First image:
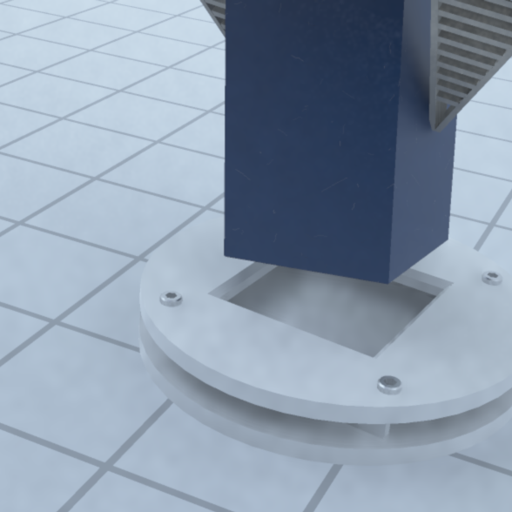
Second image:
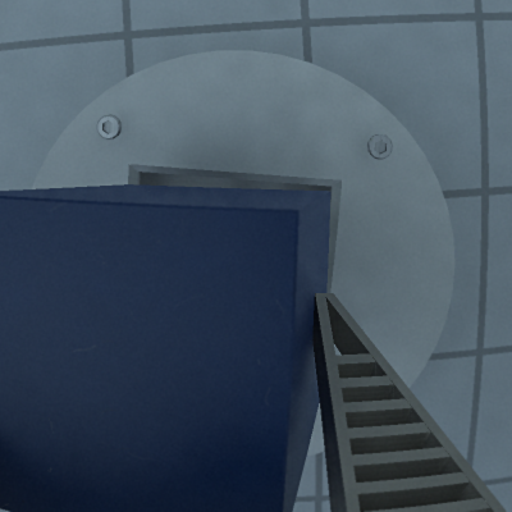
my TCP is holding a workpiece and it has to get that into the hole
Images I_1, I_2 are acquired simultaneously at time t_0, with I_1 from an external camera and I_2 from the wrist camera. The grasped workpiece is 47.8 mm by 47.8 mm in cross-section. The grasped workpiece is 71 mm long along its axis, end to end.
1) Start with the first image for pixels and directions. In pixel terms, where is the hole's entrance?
(334, 288)

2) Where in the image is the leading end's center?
(339, 248)

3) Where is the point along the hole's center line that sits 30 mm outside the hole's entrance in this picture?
(346, 192)

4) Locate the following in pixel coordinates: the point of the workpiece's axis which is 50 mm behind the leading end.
(346, 69)

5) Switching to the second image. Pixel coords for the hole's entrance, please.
(227, 275)

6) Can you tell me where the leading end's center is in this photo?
(223, 290)

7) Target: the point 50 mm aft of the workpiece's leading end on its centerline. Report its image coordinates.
(156, 344)

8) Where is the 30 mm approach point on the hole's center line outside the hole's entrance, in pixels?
(217, 317)

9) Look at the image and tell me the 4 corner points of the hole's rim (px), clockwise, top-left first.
(136, 172), (333, 187), (313, 370), (129, 353)

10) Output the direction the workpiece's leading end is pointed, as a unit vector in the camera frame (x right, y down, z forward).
[0.24, 0.04, 0.97]

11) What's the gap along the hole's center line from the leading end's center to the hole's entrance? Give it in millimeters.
13 mm

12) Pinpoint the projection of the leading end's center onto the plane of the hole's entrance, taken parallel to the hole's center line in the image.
(227, 274)

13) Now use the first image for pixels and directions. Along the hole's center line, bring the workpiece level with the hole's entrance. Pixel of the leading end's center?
(334, 287)

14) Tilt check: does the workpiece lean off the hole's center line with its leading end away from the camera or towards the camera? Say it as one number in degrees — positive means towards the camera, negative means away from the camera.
+10

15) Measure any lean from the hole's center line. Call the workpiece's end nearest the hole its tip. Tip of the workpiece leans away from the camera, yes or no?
No

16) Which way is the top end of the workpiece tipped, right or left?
It's tipped left.

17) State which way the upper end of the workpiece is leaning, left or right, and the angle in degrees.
Left, 5 degrees

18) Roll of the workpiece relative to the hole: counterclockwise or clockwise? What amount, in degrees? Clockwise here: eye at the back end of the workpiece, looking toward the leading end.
counterclockwise, 3°
